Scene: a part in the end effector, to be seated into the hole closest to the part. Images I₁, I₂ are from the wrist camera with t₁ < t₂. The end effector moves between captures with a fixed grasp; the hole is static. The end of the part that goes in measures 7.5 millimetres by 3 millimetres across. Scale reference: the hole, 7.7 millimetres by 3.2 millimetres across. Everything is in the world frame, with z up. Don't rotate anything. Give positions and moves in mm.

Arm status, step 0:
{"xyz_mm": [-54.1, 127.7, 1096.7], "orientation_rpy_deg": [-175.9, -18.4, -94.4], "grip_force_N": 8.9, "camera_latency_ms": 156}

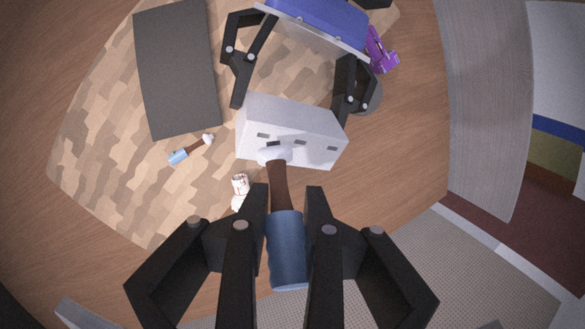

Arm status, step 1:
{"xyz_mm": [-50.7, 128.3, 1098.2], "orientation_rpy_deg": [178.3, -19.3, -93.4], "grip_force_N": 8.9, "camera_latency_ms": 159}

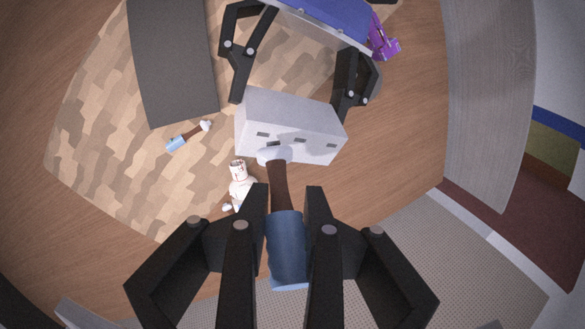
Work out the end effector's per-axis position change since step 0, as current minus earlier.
[3.4, 0.6, 1.5]
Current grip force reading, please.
8.9 N
